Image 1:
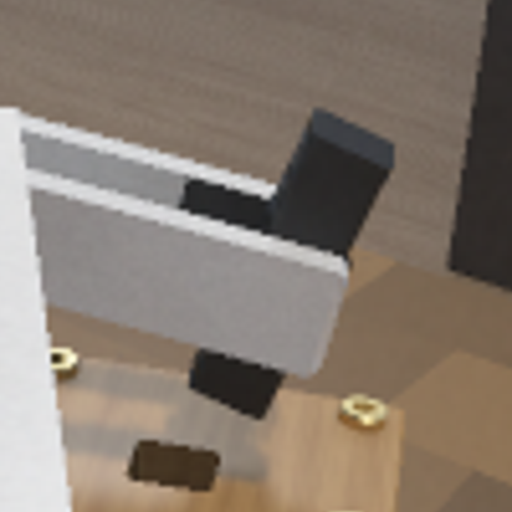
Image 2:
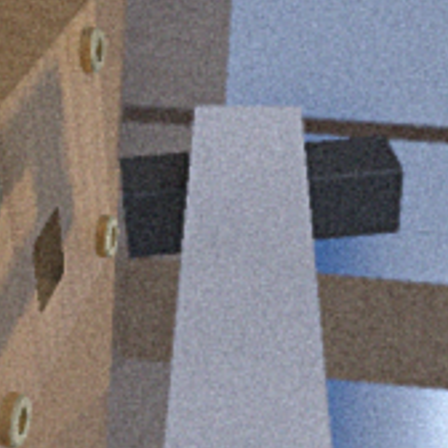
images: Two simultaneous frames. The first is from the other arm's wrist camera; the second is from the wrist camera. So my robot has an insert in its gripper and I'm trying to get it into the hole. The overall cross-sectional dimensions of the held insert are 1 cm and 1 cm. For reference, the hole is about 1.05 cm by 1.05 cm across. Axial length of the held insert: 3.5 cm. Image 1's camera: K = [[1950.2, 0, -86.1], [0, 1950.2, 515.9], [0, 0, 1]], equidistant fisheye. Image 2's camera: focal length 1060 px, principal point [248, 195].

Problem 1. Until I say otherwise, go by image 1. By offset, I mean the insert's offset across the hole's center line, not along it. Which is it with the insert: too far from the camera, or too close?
Too far from the camera, 5.1 mm.
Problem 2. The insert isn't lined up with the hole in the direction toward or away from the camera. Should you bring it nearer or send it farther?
Nearer
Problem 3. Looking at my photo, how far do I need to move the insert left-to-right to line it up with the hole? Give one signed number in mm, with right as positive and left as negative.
-5.3 mm
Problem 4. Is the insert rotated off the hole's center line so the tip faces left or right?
left
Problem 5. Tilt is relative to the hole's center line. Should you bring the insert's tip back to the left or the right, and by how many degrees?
The right, 18°
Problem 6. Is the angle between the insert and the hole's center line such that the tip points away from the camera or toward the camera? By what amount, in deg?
0°
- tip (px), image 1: [228, 387]
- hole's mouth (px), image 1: [174, 465]
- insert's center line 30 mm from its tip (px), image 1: [334, 175]
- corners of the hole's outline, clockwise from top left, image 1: [138, 438], [222, 452], [211, 494], [123, 479]
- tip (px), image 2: [123, 207]
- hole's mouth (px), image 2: [49, 259]
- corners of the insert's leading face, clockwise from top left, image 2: [118, 154], [123, 194], [128, 262], [124, 219]
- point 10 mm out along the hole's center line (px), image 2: [125, 266]
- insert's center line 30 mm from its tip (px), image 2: [353, 186]
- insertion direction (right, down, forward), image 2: [-0.99, -0.08, 0.13]
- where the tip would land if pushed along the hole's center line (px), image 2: [57, 202]
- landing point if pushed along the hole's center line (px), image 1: [220, 450]
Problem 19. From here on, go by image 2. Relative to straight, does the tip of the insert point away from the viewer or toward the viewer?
toward
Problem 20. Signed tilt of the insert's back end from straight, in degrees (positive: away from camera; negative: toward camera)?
+14°
